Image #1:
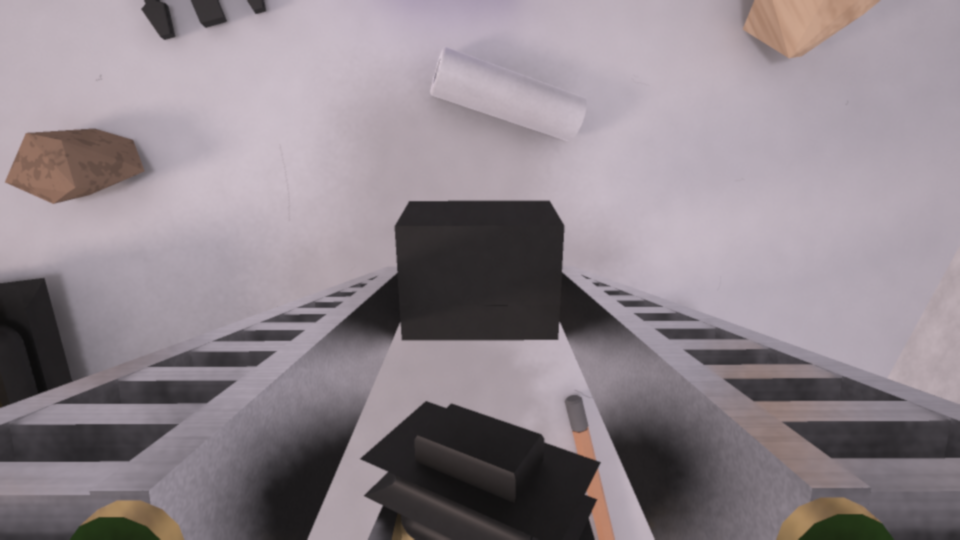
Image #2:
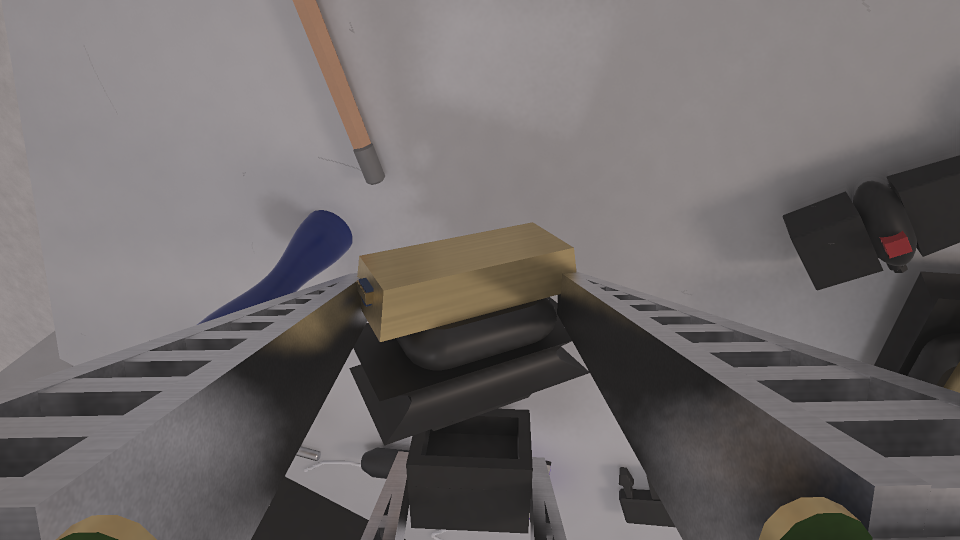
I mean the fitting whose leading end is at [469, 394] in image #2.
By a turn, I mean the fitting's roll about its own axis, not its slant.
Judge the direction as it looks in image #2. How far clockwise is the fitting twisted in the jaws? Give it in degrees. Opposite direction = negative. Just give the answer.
-25
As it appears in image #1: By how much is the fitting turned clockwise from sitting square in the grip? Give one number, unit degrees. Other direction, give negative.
25
